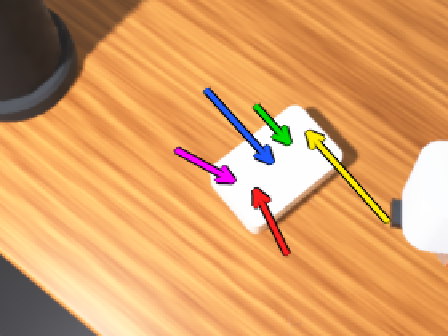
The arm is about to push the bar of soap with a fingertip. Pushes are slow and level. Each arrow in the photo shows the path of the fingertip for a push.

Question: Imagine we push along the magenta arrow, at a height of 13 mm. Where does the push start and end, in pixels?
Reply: From [177, 150] to [232, 180]

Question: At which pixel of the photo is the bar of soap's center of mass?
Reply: [275, 169]

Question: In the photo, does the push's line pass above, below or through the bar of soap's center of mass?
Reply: Below it

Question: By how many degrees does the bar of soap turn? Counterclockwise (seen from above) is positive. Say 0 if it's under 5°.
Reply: 22
